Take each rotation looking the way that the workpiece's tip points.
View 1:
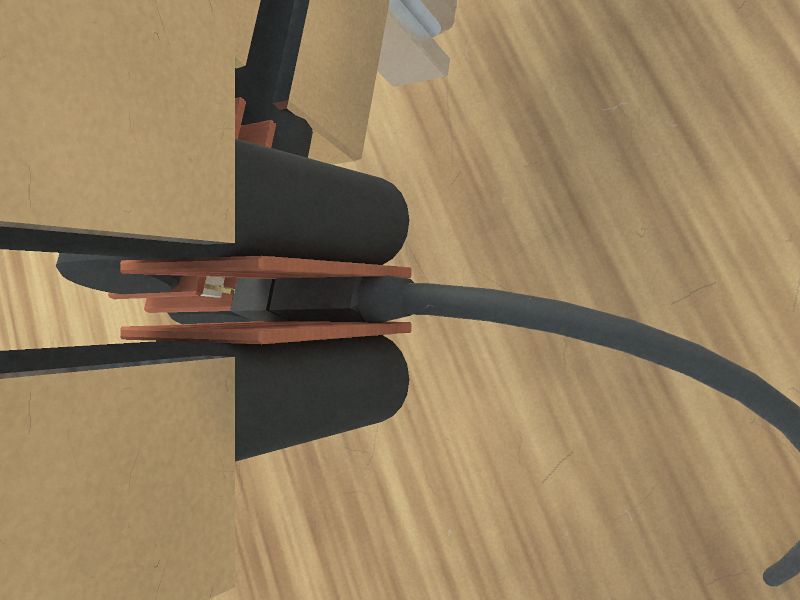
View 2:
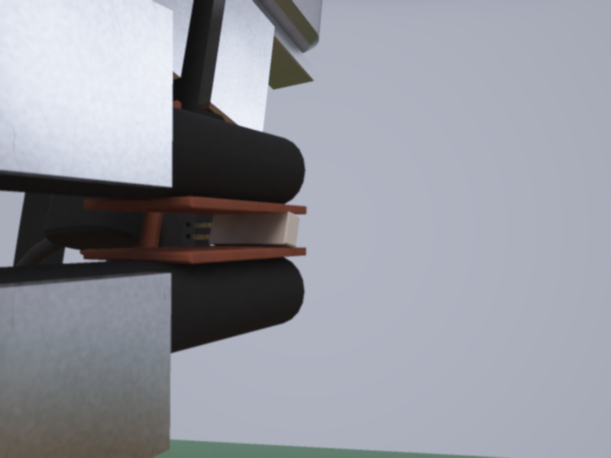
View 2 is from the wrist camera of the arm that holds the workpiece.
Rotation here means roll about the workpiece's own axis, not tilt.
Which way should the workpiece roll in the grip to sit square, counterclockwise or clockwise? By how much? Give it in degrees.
13° counterclockwise
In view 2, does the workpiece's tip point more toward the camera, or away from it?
Away
